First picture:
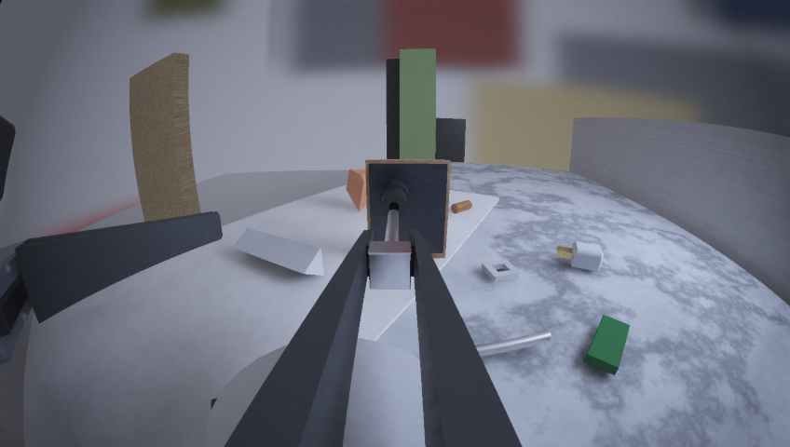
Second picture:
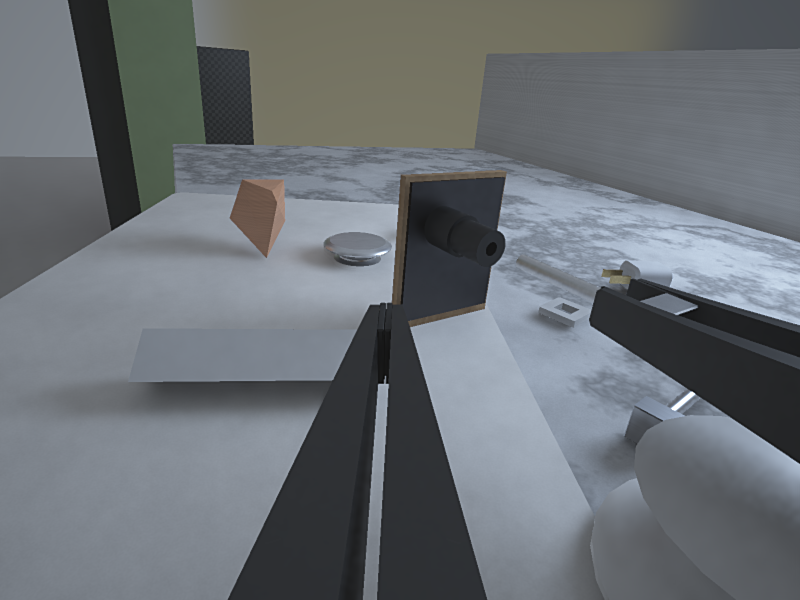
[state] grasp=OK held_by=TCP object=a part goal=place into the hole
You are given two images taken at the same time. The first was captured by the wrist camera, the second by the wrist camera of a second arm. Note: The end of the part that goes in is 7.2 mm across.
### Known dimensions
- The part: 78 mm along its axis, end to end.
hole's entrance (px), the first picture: (394, 206)
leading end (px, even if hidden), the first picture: (393, 214)
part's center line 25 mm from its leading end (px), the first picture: (392, 227)
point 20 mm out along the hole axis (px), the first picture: (393, 215)
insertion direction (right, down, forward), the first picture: [0.00, -0.35, 0.94]
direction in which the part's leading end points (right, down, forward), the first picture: [0.00, -0.35, 0.94]
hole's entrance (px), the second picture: (491, 249)
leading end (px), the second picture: (520, 260)
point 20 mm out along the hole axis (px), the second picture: (519, 262)
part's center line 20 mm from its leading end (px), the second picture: (552, 275)
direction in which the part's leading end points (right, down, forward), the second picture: [-0.54, -0.39, 0.75]
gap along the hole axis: 20 mm
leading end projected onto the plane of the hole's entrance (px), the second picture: (491, 247)
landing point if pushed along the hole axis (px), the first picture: (394, 205)
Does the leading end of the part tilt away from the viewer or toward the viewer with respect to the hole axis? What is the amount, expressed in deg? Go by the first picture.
0°
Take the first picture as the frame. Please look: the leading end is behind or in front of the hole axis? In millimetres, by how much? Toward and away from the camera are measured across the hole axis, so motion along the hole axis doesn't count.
1 mm in front
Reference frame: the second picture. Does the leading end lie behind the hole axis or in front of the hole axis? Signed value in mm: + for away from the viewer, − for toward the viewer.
0
